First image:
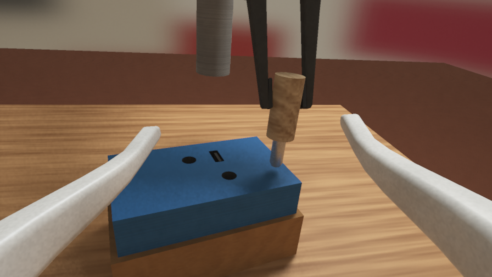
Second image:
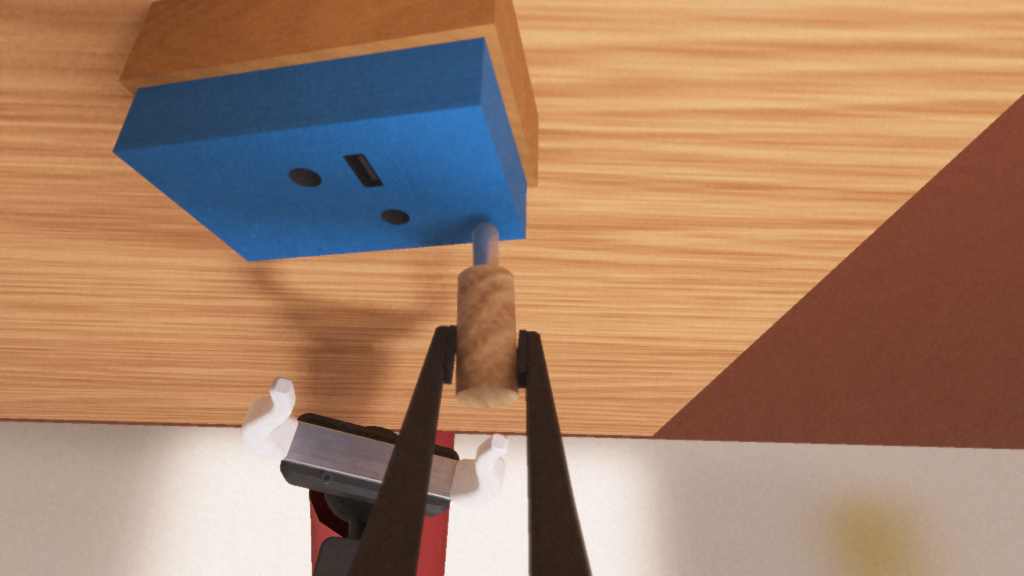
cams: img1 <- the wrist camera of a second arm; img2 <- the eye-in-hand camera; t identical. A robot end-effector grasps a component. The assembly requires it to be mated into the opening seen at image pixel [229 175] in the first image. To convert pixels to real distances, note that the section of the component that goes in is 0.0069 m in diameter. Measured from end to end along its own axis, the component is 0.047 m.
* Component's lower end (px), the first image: (275, 165)
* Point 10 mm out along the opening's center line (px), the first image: (230, 158)
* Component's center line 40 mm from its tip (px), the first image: (287, 90)
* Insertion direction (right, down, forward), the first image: [-0.07, 0.89, 0.45]
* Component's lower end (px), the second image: (485, 227)
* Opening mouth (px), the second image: (395, 217)
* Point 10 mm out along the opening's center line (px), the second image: (391, 249)
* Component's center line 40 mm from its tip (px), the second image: (486, 367)
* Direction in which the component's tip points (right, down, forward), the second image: [-0.03, -0.86, 0.50]
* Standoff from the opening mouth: 3.7 mm
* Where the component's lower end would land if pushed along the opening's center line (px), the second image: (486, 215)
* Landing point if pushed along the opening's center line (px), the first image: (274, 171)
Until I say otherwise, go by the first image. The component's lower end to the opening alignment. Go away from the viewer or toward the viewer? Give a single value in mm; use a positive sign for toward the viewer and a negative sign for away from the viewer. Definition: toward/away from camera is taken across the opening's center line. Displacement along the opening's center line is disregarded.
8.5
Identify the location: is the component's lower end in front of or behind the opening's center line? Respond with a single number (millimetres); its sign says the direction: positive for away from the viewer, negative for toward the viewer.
8.5
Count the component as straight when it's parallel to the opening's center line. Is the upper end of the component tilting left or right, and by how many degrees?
Right, 2 degrees
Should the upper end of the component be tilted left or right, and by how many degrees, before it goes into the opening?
Left, 2 degrees
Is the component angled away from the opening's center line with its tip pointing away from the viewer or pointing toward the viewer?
Toward
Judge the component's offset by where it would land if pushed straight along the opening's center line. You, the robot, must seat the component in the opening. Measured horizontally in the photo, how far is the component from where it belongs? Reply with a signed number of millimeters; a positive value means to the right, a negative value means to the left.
+23.3 mm
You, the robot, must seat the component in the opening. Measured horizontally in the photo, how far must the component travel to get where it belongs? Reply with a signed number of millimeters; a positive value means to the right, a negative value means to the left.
-23.3 mm
